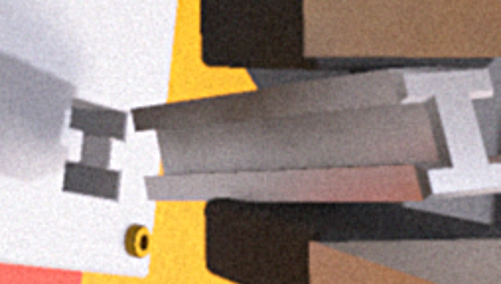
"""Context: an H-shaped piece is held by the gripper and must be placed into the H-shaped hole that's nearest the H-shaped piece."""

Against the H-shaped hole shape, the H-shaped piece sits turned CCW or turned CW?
CCW
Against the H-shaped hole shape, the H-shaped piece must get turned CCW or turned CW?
CW
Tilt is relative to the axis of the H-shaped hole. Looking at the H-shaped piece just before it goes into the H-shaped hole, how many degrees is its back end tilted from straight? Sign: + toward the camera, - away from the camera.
+17°
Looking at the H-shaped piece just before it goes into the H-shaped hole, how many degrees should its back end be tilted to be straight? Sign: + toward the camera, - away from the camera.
-17°
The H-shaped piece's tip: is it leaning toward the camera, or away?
away
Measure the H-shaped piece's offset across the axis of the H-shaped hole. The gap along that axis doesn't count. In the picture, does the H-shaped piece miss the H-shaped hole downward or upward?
It misses upward in the picture.
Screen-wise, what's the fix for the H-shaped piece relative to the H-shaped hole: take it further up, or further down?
Take it further down on the screen.
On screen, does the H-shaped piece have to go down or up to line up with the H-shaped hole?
Down
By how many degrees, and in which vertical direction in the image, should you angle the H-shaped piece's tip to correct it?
9° up
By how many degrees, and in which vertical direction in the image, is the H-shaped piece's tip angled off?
9° down
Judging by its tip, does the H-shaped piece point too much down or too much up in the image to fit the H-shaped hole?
down
